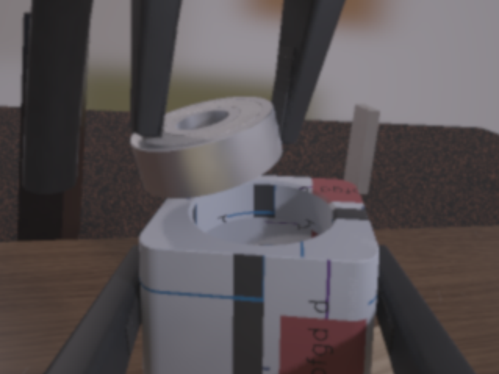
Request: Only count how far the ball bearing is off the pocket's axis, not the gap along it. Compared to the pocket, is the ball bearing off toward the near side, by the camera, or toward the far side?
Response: Toward the far side, 2.0 mm.

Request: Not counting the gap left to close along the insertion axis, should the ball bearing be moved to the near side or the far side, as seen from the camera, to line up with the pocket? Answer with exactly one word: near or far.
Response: near

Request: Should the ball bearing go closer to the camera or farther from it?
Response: Closer

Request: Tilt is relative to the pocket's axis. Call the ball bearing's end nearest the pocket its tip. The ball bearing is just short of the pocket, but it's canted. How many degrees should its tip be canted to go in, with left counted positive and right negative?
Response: +13°

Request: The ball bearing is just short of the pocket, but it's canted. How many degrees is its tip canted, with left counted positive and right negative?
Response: -13°

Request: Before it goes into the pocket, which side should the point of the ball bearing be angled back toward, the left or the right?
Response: It should be angled back toward the left.

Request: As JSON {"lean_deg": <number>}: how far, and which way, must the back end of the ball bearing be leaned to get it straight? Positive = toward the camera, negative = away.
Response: {"lean_deg": -4}

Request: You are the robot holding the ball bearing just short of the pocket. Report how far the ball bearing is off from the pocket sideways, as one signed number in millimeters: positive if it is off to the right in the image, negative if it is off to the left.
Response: -15.9 mm

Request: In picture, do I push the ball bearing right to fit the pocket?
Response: Yes
